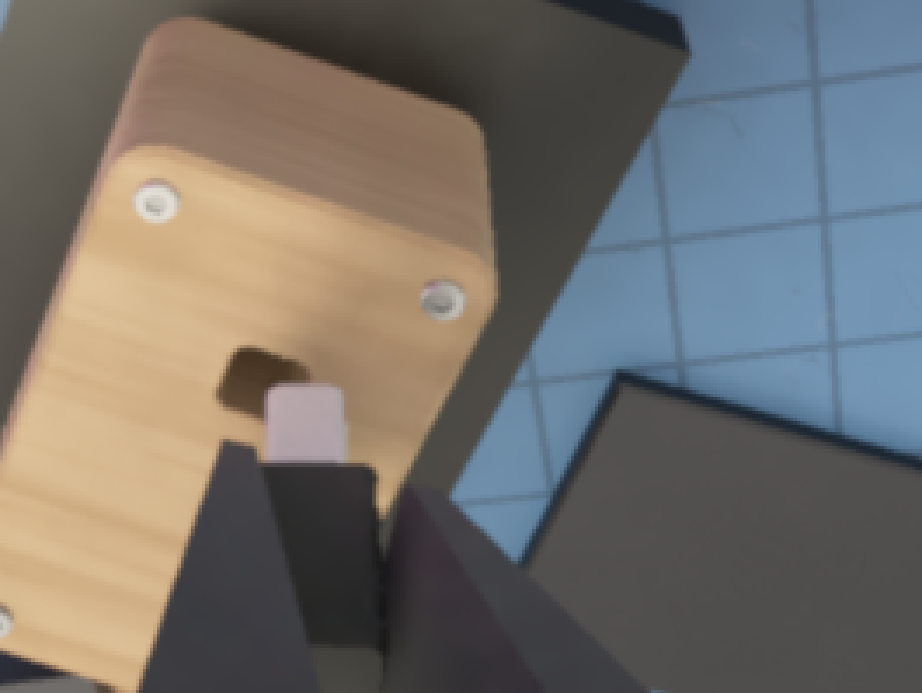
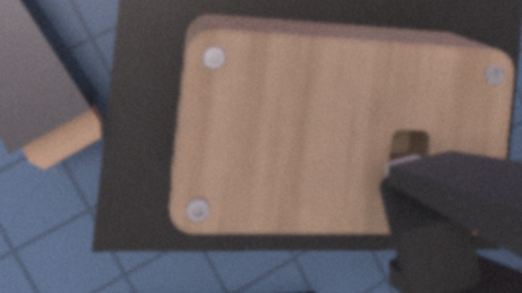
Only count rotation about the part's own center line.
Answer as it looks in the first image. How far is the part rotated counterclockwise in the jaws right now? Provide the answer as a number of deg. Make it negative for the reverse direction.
+13
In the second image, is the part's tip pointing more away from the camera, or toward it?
away
